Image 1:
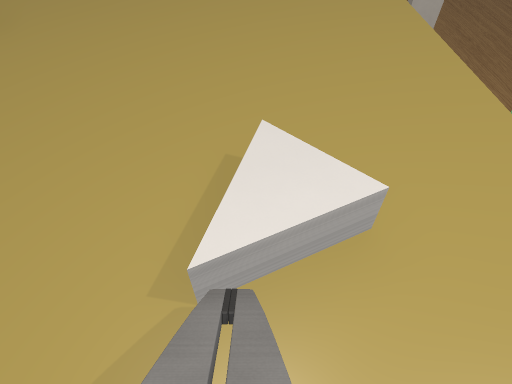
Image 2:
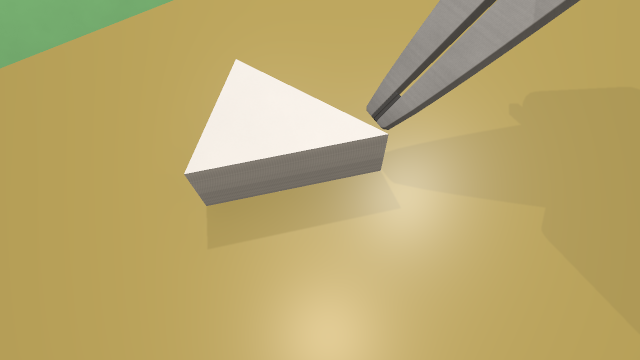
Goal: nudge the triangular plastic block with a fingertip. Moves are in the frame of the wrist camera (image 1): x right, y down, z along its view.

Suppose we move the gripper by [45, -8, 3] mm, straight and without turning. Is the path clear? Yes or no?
Yes

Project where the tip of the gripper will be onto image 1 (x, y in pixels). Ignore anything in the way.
[345, 271]

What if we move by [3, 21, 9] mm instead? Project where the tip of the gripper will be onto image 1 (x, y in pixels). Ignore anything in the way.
[240, 338]

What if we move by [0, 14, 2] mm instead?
[232, 328]
